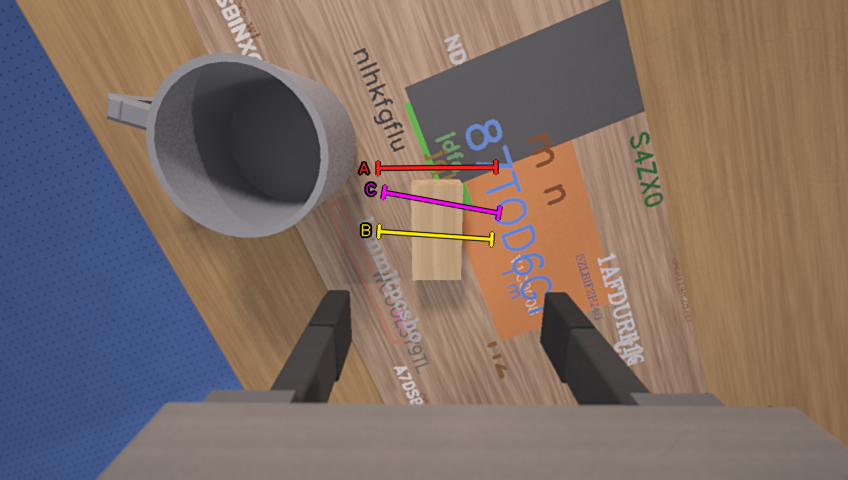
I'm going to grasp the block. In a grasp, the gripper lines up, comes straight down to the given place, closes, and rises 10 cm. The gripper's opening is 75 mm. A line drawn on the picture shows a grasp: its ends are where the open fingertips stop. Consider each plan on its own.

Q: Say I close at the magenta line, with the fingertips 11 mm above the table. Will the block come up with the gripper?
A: Yes.

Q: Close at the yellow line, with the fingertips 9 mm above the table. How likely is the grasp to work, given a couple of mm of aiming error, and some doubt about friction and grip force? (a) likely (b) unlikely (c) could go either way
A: a

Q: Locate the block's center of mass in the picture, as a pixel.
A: [436, 229]
